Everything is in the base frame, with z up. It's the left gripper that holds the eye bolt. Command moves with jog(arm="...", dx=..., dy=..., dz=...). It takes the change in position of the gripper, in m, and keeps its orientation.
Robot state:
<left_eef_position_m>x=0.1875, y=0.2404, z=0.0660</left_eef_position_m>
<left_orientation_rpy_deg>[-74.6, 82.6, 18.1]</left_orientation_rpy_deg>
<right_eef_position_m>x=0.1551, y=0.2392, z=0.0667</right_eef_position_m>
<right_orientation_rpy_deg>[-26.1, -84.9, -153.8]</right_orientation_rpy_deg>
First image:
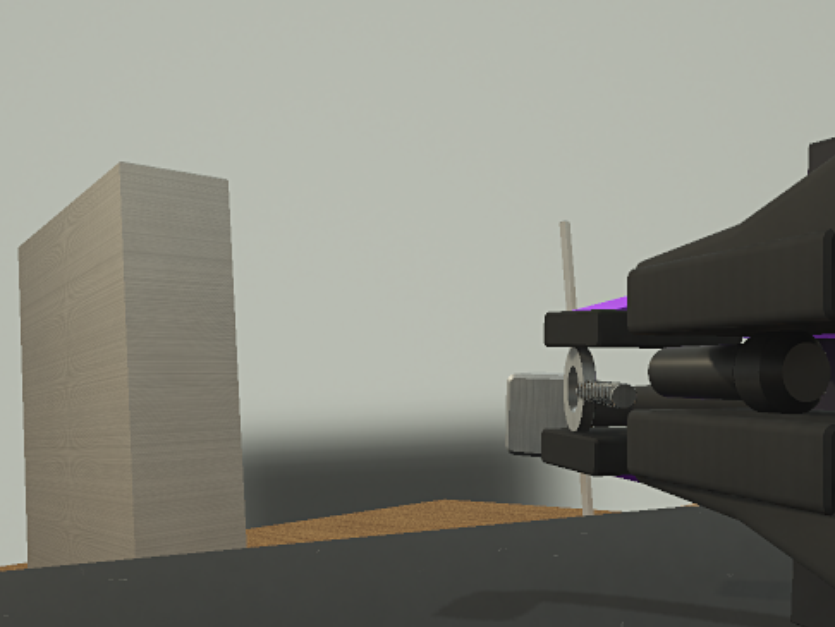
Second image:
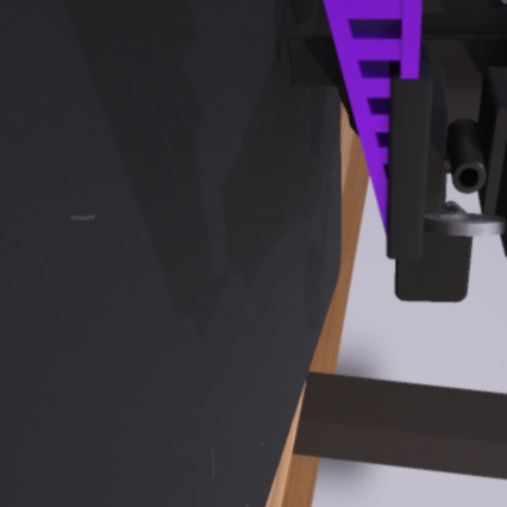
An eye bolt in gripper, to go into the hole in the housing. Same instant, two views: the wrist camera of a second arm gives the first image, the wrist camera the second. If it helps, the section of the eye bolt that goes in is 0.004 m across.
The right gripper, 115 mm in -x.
jog(arm="right", dx=-0.1150, dy=0.0000, dz=0.0000)
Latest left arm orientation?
[-74.6, 82.6, 18.1]
